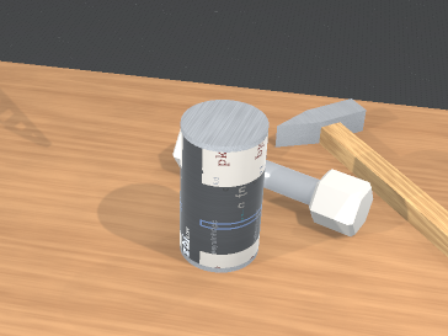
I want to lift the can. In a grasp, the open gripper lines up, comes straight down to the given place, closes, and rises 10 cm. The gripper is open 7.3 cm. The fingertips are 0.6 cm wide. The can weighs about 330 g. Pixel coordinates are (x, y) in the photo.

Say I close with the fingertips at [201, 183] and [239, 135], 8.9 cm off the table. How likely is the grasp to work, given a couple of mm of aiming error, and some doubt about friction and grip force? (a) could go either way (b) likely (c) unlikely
b
